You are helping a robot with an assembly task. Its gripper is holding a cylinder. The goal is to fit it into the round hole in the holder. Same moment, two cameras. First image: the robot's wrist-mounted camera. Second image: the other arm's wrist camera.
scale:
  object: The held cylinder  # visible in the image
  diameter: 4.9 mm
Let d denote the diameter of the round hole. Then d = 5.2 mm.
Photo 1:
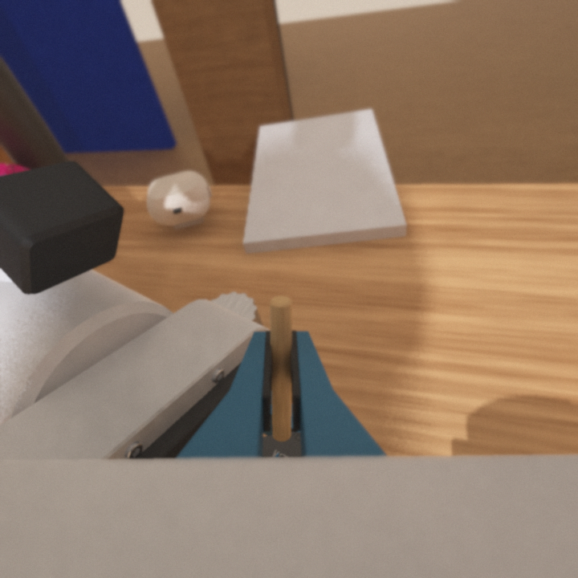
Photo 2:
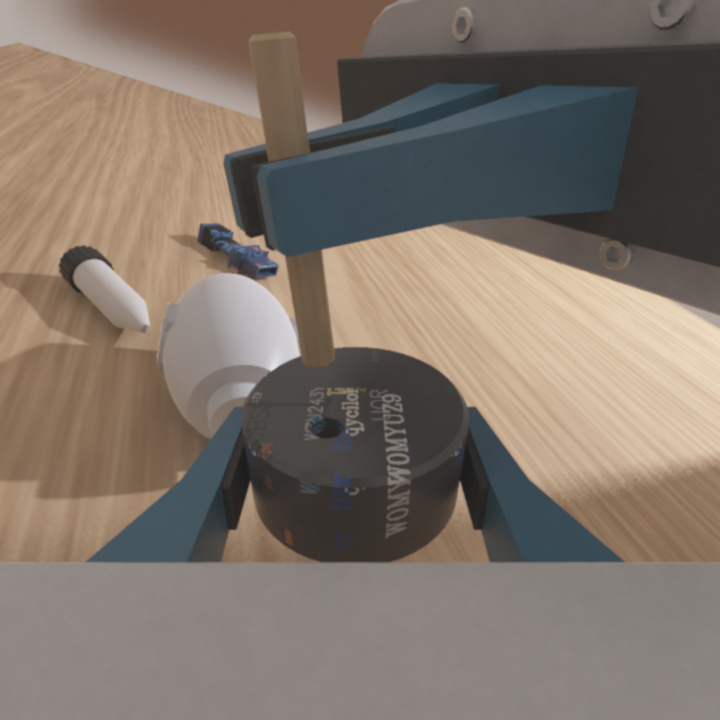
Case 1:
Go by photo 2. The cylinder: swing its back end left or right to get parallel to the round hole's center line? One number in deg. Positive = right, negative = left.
+5
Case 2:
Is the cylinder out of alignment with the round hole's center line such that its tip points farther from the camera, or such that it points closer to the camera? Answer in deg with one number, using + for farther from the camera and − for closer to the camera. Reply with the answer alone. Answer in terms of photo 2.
+2
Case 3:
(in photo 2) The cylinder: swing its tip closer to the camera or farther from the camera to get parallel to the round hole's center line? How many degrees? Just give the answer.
2 degrees closer
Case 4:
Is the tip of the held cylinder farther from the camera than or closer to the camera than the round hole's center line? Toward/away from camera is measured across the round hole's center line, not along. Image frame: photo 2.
Farther
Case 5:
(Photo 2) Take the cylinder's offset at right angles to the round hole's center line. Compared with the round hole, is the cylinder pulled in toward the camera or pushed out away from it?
Pushed out
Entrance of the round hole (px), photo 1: (278, 464)
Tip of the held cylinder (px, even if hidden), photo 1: (281, 435)
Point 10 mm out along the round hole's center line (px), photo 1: (277, 441)
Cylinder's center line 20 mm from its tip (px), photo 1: (281, 375)
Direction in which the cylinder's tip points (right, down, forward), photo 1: [0.00, 0.90, 0.44]
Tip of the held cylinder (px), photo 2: (319, 361)
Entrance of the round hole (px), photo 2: (327, 426)
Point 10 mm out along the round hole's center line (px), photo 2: (325, 373)
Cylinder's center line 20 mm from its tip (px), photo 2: (299, 229)
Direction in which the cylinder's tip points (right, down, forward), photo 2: [0.08, 0.83, 0.55]
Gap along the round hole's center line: 12 mm
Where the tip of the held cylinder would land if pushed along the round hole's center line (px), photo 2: (322, 423)
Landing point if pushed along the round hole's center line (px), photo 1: (282, 463)
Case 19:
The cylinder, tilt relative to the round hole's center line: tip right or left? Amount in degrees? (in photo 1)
1 degree left
